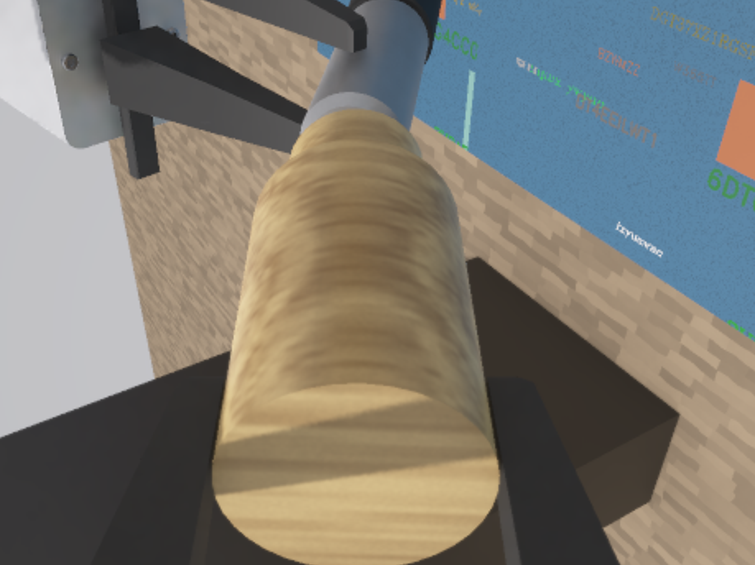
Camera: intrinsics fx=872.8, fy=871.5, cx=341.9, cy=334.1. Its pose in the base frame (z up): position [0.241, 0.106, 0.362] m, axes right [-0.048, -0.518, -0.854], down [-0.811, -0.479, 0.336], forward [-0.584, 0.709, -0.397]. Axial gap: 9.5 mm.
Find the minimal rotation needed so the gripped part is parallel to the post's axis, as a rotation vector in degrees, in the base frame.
[-8, 1, 1]

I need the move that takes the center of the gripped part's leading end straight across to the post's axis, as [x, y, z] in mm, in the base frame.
[0.0, 1.6, 1.8]

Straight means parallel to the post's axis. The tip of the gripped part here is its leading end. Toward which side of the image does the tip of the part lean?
Left

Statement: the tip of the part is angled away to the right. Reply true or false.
false

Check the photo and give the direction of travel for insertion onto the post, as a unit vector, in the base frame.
[0.06, 0.76, -0.65]
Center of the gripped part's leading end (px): (356, 170)
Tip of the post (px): (351, 147)
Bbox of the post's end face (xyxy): [308, 106, 394, 186]
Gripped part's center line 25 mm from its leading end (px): (355, 244)
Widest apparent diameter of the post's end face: 88 px
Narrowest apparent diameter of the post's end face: 78 px
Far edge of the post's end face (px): (340, 183)
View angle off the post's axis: 29 deg
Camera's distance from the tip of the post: 18.0 cm
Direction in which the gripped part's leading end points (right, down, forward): [0.01, -0.65, 0.76]
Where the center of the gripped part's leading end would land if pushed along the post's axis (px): (362, 147)
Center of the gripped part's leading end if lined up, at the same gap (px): (343, 170)
